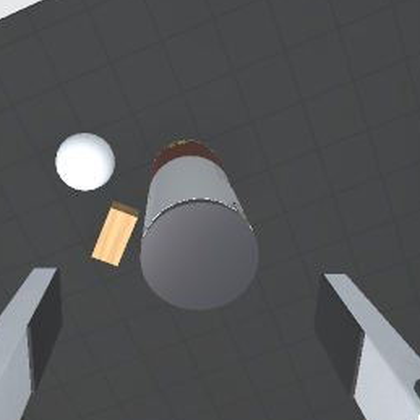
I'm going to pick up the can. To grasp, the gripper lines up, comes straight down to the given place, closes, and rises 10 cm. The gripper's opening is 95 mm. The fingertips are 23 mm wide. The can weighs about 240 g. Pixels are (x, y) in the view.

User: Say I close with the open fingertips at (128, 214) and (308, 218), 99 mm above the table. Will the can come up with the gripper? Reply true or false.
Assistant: true
